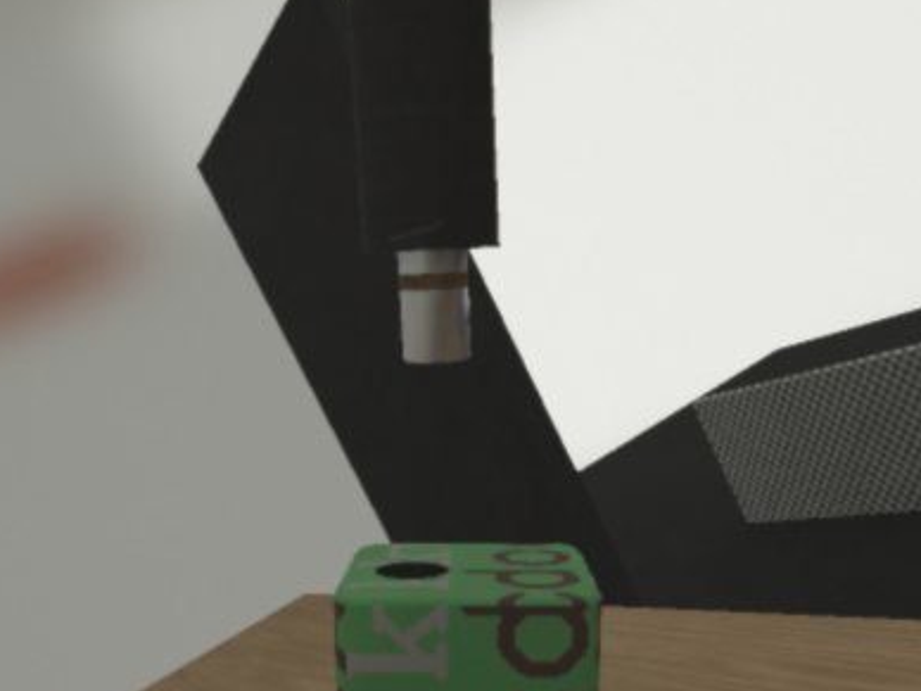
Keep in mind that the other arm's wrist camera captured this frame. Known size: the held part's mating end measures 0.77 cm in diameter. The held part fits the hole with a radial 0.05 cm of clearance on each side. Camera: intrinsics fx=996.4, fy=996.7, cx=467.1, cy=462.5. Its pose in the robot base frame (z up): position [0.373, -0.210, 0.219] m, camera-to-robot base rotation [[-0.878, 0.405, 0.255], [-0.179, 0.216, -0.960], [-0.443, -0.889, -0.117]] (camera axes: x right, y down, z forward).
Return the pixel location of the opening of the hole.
[412, 570]
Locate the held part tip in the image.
[437, 359]
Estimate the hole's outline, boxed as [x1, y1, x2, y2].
[374, 561, 449, 579]
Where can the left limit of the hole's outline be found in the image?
[374, 570]
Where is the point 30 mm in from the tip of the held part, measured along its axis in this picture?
[423, 85]
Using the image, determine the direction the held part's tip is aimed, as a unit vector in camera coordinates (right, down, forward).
[0.05, 0.98, 0.20]
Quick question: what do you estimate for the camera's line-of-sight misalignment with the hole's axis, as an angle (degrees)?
76°
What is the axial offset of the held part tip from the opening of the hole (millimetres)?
25 mm
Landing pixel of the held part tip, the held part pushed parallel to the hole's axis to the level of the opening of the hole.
[438, 566]
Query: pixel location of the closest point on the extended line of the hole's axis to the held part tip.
[410, 359]
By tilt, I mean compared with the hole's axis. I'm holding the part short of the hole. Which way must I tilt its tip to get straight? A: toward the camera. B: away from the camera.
A
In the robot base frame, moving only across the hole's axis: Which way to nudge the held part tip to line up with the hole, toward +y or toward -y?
+y
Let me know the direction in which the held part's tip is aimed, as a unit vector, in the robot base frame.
[0.41, 0.01, -0.91]
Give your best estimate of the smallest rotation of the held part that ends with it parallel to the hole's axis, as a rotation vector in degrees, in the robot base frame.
[4, -2, 2]
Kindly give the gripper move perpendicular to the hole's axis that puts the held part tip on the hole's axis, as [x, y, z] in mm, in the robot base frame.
[2.2, 2.4, 1.3]
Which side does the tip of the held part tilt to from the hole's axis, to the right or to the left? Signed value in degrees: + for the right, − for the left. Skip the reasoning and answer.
+3
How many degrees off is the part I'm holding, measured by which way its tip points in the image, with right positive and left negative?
3°
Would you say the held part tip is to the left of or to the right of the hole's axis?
Right
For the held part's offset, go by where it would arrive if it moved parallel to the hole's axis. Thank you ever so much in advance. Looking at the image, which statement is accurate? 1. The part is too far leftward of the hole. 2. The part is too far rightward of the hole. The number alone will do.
2
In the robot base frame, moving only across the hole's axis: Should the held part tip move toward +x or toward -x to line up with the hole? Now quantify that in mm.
+x, 2 mm
